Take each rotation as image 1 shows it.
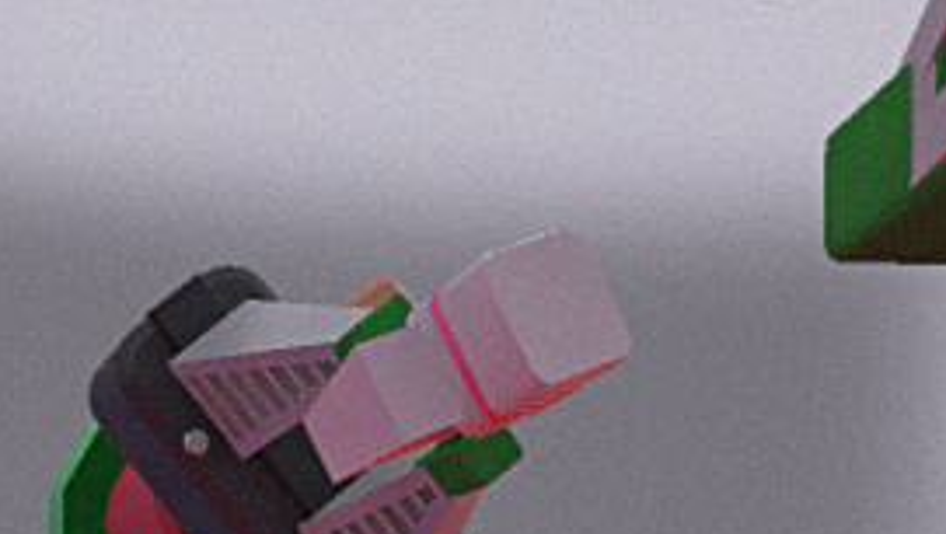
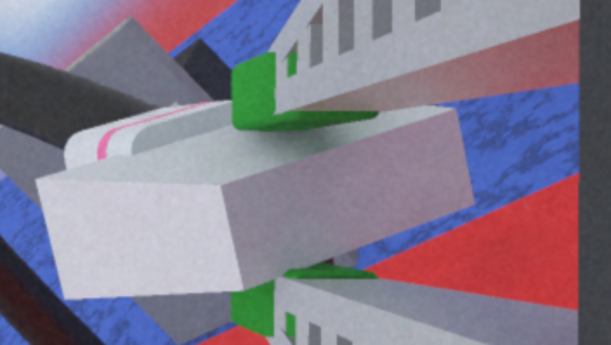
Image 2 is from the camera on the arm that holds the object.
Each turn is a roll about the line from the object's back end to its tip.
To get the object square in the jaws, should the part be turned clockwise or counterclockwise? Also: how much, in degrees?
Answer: Counterclockwise, 15.9°
